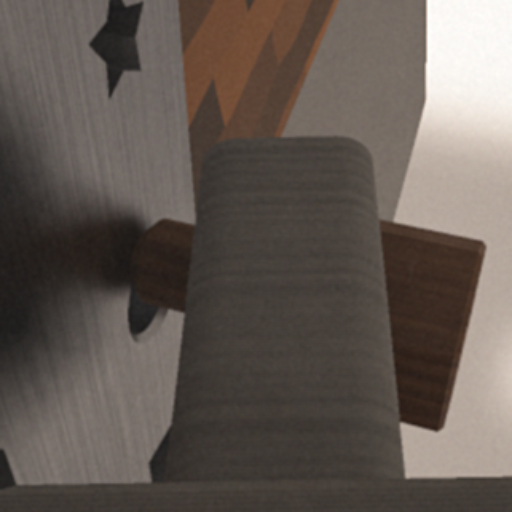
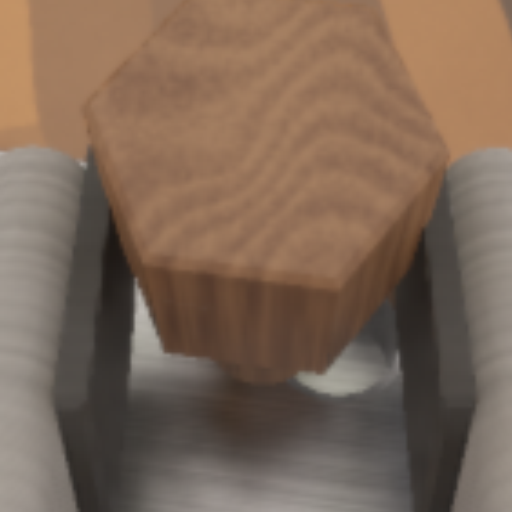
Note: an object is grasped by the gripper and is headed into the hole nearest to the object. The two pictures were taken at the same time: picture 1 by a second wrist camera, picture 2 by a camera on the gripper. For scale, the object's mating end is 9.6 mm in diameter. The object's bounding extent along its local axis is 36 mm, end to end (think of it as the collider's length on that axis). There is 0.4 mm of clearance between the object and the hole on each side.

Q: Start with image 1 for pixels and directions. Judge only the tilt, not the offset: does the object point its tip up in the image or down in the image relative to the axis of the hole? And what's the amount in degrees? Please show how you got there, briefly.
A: Tip at (143, 258)
30 mm back along its center line: (410, 320)
If it were straight, that would be at (410, 320)
The difference has a component of 0.8 px down in the image
At about 9.81 px/mm, that's 0.8 / 9.81 = 0.1 mm
Its tail end leans asin(0.1 / 30) = 0° that way
Answer: 0°

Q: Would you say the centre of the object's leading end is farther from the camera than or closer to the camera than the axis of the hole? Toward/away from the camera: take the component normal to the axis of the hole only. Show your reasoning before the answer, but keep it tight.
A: Image 1: tip at (143, 258), hole at (153, 292)
Image 2: tip at (263, 334), hole at (338, 330)
Let g be the gap along the axis, d the offset away from image 1's camera, and s the offset downward in image 1
s ≈ -3.5 mm
In image 1 it looks -1.9 mm out along the axis: 0.92 g + 0.39 d + 0.01 s = -1.9
In image 2 it looks -6.0 mm across the axis (right is positive): 0.66 d + 0.75 s = -6.0
Solving: g = 0.1 mm, d = -5.1 mm
Answer: Closer
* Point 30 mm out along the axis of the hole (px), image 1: (405, 353)
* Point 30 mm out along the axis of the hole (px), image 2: (366, 166)
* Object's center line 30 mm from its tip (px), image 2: (264, 171)
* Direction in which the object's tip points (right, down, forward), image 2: [-0.02, 0.39, 0.92]
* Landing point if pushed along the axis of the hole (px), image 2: (263, 334)
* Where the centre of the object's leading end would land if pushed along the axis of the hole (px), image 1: (142, 257)

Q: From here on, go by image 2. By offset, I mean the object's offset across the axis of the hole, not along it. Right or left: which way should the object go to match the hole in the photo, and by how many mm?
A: Right, 6.2 mm

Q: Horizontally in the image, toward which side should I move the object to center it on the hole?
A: The right.
